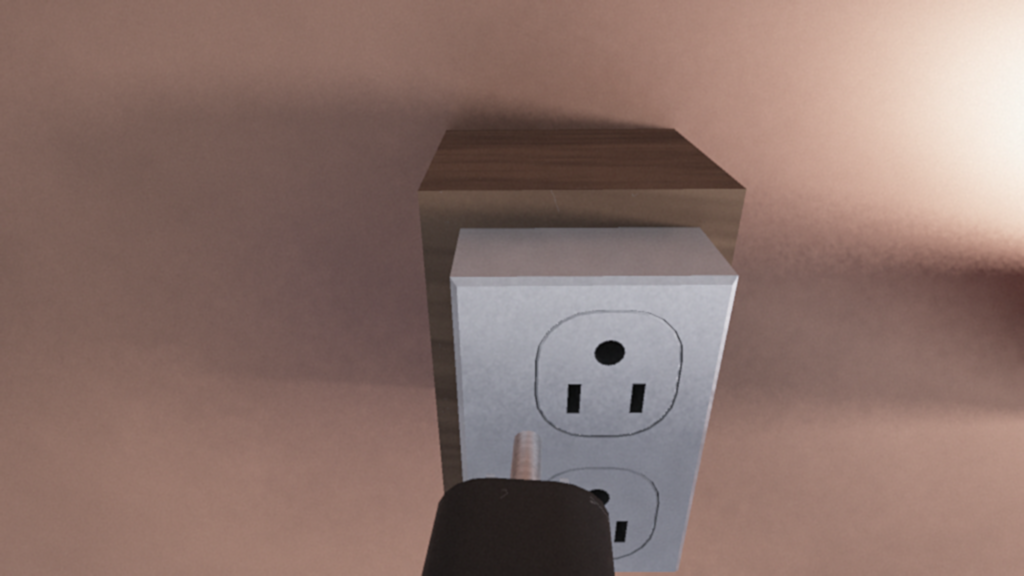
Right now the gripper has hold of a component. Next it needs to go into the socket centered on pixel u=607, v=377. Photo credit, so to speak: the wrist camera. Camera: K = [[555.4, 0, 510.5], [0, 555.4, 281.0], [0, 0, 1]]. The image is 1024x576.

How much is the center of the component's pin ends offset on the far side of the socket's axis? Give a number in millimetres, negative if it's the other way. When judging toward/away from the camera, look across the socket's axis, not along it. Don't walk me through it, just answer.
2.6

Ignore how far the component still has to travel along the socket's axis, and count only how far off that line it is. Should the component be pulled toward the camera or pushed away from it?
pulled

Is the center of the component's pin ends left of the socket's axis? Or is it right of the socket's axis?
left

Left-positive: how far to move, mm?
-16.6 mm

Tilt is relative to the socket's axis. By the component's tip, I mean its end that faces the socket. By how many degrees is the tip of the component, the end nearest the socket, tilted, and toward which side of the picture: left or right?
4.2° to the right

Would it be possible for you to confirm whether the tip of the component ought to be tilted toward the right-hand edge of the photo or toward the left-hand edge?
It ought to be tilted toward the left-hand edge.

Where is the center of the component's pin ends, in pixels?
(527, 465)

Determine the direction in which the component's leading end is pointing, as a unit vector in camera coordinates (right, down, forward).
[0.07, -0.45, 0.89]

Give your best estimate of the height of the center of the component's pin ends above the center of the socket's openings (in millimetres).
17.7 mm

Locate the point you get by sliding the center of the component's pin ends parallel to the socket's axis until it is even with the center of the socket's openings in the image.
(525, 398)

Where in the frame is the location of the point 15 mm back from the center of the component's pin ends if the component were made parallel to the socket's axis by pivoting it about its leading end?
(530, 542)
